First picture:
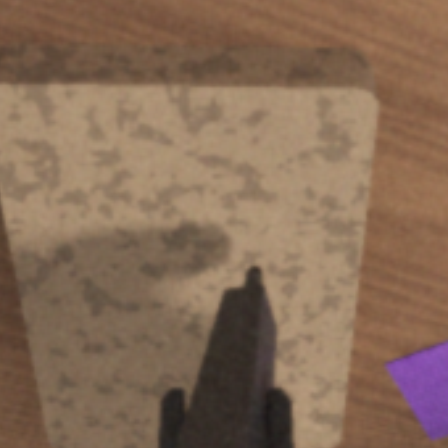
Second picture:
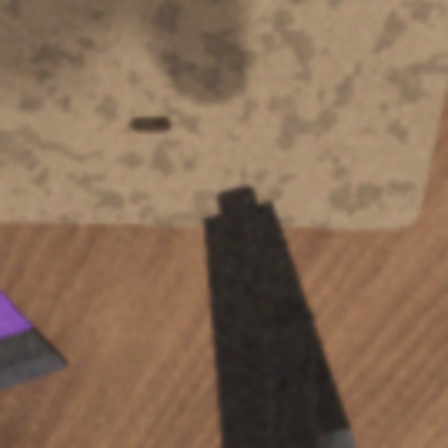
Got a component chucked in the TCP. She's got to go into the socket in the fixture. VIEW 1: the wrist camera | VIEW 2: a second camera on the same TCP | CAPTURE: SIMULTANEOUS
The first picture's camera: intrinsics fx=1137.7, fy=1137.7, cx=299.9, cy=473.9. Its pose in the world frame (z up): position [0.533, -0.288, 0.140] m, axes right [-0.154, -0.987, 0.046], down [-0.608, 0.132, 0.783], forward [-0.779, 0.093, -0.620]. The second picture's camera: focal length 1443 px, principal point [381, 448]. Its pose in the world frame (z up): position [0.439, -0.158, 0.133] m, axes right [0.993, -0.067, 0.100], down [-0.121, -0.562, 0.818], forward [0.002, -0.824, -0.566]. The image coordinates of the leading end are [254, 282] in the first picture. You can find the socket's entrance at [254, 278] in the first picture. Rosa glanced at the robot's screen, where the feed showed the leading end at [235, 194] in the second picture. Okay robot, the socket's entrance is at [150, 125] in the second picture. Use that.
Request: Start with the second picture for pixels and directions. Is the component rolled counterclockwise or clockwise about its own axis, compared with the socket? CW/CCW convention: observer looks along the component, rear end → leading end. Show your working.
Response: Across its leading end, its midline runs from [216, 199] to [255, 189]
Matched to the socket, that would run from [215, 194] to [255, 193]
So it's rolled about 15° counterclockwise
Answer: counterclockwise

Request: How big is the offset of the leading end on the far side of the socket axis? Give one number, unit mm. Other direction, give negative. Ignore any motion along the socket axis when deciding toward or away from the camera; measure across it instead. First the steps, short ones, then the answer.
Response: The second picture: leading end at [235, 194], socket at [150, 125]
The first picture: leading end at [254, 282], socket at [254, 278]
Let g be the gap along the axis, d the offset away from the second picture's camera, and s the offset to the right in the second picture
s ≈ 9.0 mm
In the second picture it looks 7.1 mm out along the axis: 0.68 g + 0.74 d - 0.03 s = 7.1
In the first picture it looks 0.0 mm across the axis (right is positive): 1.0 d - 0.02 s = 0.0
Solving: g = 10.6 mm, d = 0.2 mm
Answer: 0.2

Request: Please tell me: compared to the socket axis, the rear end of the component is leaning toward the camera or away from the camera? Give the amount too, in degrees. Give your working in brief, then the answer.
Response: If it were straight, the component would be seen about 45° from end-on
It's seen about 39° from end-on
Its rear end leans 45 - 39 = 6° toward the camera, so its leading end points away from the camera
Answer: toward, 6°

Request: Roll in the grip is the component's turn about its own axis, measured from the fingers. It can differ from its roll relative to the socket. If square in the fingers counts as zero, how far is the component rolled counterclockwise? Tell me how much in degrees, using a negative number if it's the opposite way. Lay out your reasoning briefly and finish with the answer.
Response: Across its leading end, its midline runs from [216, 199] to [255, 189]
Square in the fingers, that would run from [215, 194] to [255, 193]
So it's rolled about 15° counterclockwise
Answer: 15

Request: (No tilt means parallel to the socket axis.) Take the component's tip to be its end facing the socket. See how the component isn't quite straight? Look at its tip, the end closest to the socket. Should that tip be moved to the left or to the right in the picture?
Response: Right

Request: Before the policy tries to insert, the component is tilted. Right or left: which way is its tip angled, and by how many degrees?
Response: Left, 5 degrees

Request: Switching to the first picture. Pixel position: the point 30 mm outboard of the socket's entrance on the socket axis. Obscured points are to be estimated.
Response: [259, 428]

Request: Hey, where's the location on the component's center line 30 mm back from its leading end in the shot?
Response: [231, 431]

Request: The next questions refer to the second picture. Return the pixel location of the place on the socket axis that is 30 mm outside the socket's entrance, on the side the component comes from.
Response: [153, 332]

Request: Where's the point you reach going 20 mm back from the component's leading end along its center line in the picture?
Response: [262, 320]

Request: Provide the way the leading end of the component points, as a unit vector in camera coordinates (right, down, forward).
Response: [-0.20, -0.74, 0.64]

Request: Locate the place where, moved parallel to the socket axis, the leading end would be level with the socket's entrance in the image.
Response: [231, 125]

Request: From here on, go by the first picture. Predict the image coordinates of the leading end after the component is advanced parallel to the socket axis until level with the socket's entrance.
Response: [253, 231]

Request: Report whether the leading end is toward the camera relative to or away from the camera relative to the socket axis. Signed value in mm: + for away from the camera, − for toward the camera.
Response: -9.0

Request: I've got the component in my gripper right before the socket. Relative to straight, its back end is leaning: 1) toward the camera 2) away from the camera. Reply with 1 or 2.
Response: 1

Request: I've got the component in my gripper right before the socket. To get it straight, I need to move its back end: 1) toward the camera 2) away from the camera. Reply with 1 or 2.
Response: 2
